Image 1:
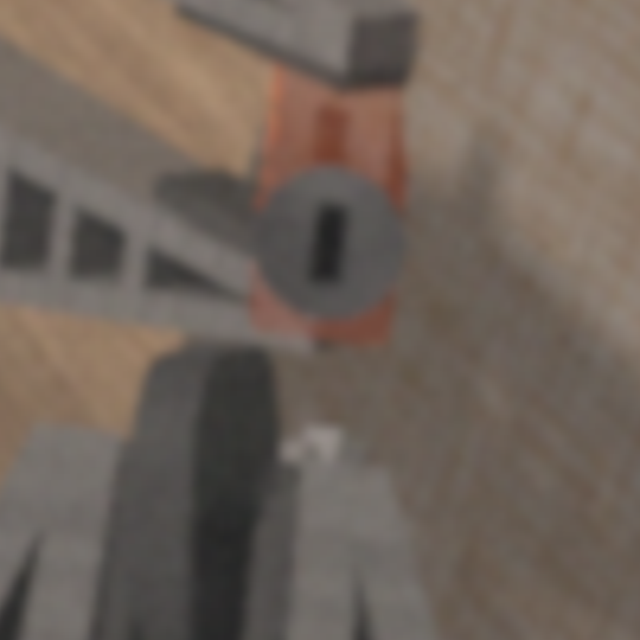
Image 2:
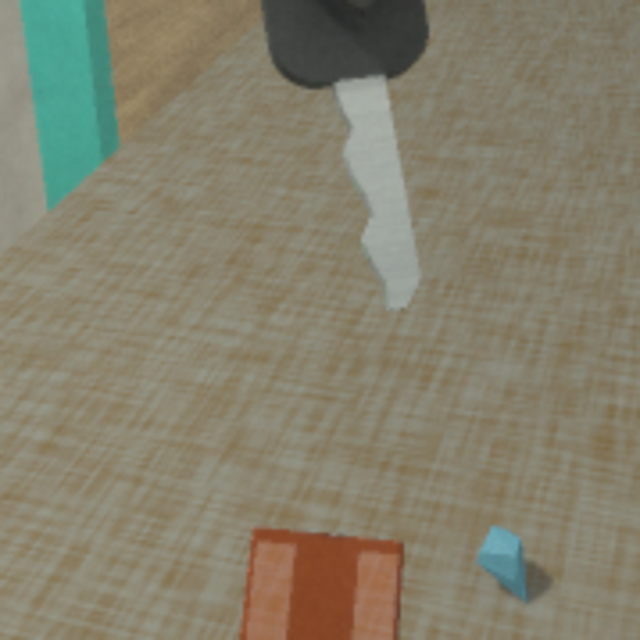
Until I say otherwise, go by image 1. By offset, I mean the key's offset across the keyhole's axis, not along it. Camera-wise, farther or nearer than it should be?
Farther
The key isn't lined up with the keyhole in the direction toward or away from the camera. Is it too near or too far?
Too far
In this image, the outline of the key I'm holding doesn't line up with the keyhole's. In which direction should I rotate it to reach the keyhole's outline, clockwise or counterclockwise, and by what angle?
Clockwise, 8°.
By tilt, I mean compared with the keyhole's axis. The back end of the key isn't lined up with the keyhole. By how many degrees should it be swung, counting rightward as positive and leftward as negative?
+13°
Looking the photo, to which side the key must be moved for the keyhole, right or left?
Left
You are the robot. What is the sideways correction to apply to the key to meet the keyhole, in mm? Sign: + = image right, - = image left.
-1.5 mm
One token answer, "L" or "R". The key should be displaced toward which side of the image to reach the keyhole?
L
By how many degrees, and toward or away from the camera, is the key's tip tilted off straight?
17 degrees, away from the camera.
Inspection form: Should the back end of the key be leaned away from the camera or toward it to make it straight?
The back end should be leaned 17° away from the camera.
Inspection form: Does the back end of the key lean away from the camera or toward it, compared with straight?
The back end leans 17° toward the camera.
